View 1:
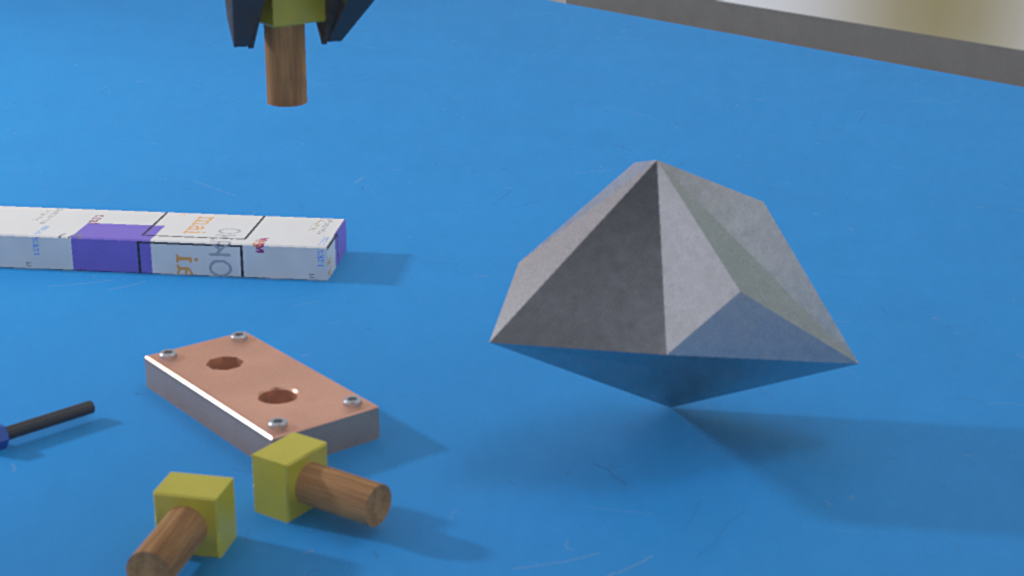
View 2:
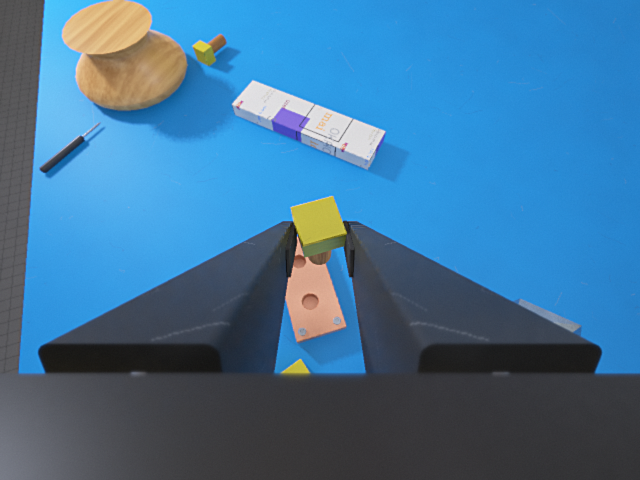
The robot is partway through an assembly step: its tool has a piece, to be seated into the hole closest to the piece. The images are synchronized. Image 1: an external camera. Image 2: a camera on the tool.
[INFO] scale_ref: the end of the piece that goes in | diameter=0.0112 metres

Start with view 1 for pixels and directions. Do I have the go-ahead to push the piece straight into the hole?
No. Move the piece 6.0 mm left and 2.8 mm to the near side. Then guide it straight in.

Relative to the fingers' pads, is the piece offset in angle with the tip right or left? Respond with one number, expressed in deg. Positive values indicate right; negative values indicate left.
0
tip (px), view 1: [287, 102]
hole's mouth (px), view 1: [277, 395]
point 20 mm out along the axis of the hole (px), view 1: [275, 332]
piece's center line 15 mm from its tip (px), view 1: [285, 48]
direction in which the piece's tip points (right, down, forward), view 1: [-0.02, 0.93, 0.36]
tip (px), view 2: [319, 253]
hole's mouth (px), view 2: [310, 301]
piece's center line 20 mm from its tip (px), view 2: [318, 236]
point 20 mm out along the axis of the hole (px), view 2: [309, 293]
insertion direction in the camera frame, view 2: [0.00, 0.42, 0.91]
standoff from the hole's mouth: 87.2 mm
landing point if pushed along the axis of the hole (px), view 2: [319, 299]
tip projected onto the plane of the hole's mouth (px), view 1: [298, 390]

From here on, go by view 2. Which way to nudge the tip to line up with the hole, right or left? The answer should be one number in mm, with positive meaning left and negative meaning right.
6.5

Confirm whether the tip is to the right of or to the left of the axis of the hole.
right

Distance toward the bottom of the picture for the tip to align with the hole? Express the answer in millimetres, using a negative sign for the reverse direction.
1.3
